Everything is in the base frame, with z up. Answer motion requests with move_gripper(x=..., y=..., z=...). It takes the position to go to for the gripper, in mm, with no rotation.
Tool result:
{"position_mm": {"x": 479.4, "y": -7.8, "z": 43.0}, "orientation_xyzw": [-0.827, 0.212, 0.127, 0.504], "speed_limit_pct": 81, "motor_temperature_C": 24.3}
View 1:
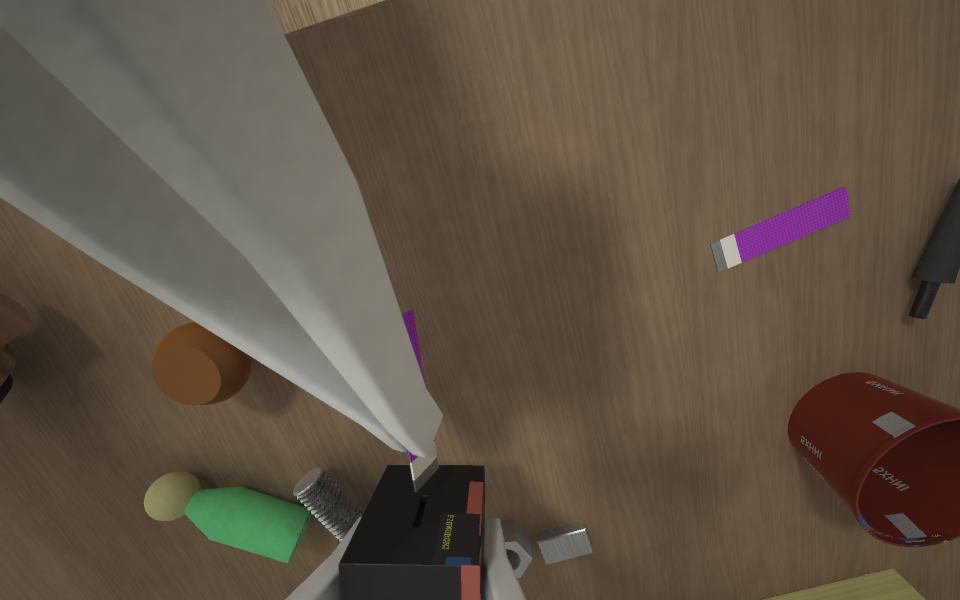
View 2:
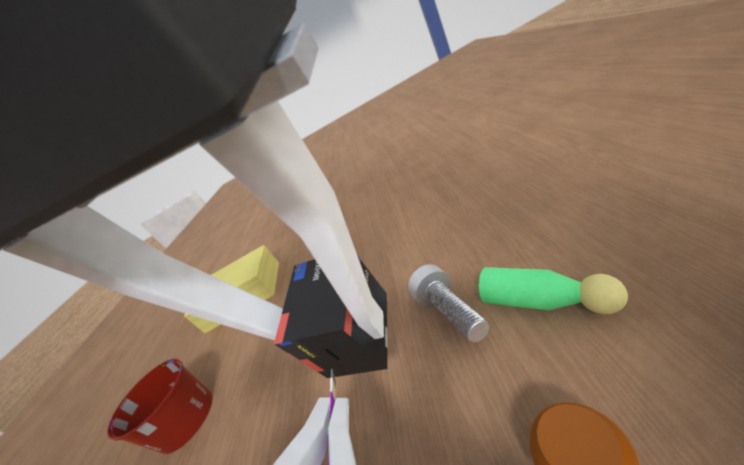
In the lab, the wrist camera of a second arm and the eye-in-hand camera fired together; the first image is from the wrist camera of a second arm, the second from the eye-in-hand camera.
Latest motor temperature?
24.3 C
